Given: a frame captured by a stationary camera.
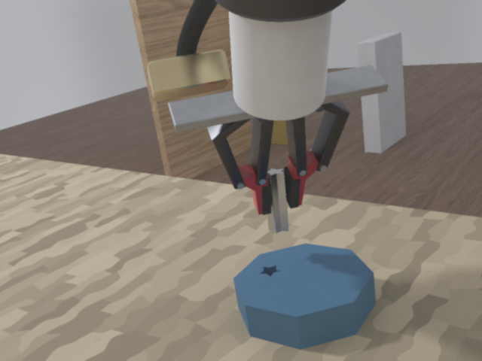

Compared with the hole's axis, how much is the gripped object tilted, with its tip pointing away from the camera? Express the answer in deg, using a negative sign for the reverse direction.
-1
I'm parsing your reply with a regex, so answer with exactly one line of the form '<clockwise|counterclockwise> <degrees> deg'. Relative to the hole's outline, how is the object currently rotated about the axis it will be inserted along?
clockwise 22 deg
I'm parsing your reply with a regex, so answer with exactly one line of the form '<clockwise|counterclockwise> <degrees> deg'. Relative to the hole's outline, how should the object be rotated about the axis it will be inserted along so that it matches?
counterclockwise 22 deg
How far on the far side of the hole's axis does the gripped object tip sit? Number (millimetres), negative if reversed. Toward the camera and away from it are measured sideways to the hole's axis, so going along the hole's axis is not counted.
19.2
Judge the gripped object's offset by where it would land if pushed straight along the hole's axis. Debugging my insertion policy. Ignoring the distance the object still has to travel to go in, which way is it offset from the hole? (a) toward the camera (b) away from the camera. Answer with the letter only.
b
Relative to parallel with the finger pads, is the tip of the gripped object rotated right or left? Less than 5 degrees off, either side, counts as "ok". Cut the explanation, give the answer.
ok
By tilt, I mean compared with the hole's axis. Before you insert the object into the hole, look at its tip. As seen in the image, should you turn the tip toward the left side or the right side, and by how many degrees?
The right side, 2 degrees
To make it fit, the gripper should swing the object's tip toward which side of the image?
Right
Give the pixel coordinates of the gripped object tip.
(279, 228)
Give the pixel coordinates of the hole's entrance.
(269, 270)
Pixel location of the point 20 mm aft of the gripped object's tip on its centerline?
(277, 203)
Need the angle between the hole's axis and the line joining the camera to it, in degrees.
61
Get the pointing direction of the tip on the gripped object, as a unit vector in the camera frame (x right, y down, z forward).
[0.10, 0.94, 0.32]
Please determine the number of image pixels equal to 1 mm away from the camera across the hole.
0.7
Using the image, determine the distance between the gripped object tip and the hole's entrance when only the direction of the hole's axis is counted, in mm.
22.8
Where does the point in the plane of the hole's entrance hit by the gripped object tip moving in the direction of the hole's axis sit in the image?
(283, 256)
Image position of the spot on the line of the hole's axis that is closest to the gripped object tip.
(265, 242)
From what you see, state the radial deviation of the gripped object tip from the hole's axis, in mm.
22.3
